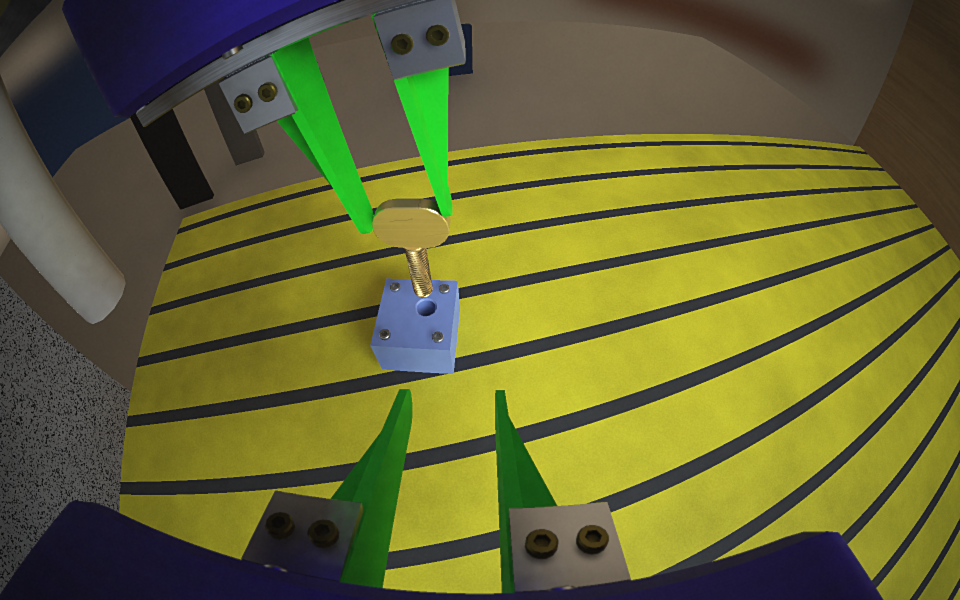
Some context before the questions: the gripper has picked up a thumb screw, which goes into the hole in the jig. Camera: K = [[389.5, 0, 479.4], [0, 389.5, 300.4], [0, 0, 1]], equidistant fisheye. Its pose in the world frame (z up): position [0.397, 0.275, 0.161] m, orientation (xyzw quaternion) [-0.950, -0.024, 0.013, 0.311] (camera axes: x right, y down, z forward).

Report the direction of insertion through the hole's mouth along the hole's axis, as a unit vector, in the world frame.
[0.00, 0.00, -1.00]

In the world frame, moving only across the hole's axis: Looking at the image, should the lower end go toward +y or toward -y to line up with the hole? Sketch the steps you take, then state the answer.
Move to the right ≈ -0.4 mm, along [0.95, 0.30, 0.00]
Move further from the camera ≈ 2.9 mm, along [-0.30, 0.95, 0.00]
y: -0.4 × 0.3 + 2.9 × 0.95 = 2.6 mm
Final answer: +y

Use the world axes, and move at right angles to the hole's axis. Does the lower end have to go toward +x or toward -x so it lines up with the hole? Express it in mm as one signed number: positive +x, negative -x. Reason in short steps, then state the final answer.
Move to the right ≈ -0.4 mm, along [0.95, 0.30, 0.00]
Move further from the camera ≈ 2.9 mm, along [-0.30, 0.95, 0.00]
x: -0.4 × 0.95 + 2.9 × -0.3 = -1.2 mm
Final answer: -1.2

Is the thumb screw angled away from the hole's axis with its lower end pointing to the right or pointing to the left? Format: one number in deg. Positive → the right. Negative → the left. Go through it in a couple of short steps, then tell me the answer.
Lower end at [423, 290]
30 mm back along its center line: [413, 236]
If it were straight, that would be at [413, 236]
The difference has a component of 0.3 px to the right
At about 2.88 px/mm, that's 0.3 / 2.88 = 0.1 mm
Its back end leans asin(0.1 / 30) = 0° that way
Final answer: 0

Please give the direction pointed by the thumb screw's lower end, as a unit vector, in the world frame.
[0.00, 0.00, -1.00]

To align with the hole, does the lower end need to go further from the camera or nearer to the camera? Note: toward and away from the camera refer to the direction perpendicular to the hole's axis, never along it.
Further

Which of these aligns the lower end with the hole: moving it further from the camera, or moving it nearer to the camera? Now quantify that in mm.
2.9 mm further
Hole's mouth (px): [426, 307]
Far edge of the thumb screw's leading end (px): [422, 282]
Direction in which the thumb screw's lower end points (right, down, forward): [0.01, 0.59, 0.80]
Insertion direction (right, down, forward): [0.01, 0.59, 0.81]
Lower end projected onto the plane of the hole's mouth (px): [428, 312]
